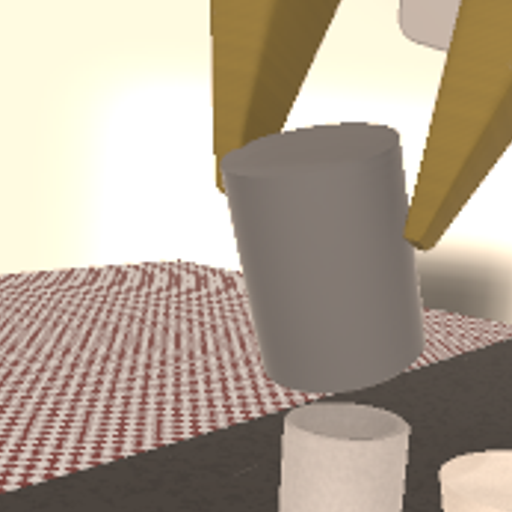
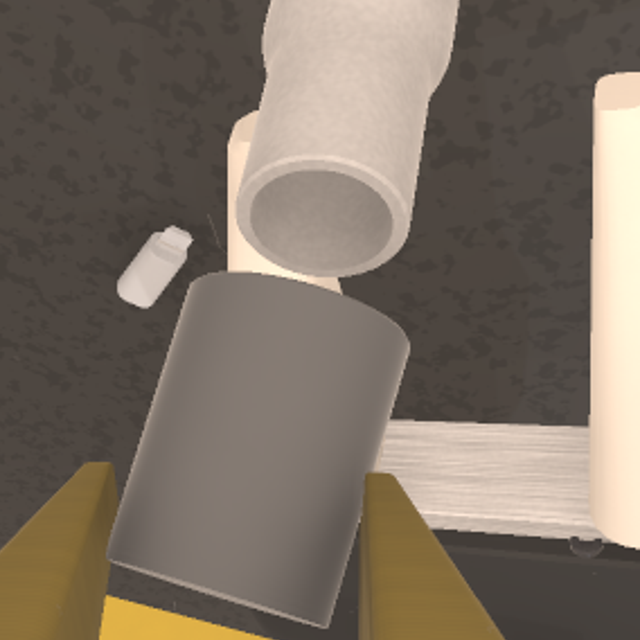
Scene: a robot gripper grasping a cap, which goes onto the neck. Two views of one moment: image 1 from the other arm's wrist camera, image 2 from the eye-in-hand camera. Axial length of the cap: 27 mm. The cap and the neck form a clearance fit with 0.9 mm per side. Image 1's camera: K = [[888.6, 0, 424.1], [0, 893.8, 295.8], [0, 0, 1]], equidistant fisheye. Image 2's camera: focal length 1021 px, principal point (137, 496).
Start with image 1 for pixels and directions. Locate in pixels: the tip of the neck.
(347, 420)
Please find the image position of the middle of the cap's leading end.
(343, 350)
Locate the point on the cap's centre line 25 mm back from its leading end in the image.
(311, 160)
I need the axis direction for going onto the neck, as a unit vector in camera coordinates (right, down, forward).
[-0.10, 0.98, 0.16]
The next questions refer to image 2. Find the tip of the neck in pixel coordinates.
(320, 222)
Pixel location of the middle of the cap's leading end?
(297, 318)
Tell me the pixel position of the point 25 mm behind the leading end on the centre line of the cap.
(219, 576)
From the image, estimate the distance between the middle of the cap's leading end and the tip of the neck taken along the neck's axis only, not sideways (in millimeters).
9.7 mm
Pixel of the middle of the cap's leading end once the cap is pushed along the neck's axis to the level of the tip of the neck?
(314, 238)
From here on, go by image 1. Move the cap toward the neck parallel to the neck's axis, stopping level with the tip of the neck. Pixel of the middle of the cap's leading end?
(337, 423)
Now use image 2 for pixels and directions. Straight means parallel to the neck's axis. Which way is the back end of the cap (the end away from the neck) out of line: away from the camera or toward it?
Away from the camera
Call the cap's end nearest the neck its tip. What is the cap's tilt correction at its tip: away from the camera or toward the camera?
The tip needs 19.5° away from the camera.
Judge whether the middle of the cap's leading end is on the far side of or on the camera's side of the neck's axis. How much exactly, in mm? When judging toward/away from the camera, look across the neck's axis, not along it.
Far side, 2.2 mm
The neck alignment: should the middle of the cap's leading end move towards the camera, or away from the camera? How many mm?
Towards, 2.2 mm
